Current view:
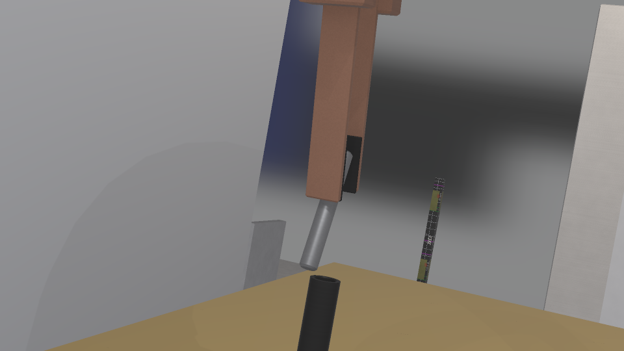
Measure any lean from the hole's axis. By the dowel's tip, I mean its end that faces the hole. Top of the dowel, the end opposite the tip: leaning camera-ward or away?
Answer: Away

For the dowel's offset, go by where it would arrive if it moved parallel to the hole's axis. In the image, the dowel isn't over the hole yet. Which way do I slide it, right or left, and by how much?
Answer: Right, 7.4 mm

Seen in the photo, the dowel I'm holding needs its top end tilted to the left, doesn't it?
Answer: Yes
